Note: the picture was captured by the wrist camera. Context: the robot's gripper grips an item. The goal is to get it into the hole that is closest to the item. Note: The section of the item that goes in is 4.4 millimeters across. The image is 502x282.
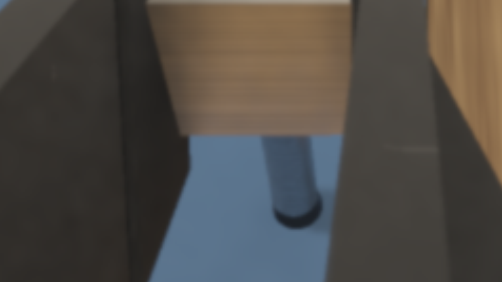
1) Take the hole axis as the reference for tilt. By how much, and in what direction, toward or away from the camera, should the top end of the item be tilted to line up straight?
4° toward the camera
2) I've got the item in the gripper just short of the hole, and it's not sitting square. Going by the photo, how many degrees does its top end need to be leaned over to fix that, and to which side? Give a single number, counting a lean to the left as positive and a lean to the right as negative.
3°
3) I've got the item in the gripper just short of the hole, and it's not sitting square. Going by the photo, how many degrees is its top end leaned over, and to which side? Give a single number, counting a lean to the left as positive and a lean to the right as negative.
-3°
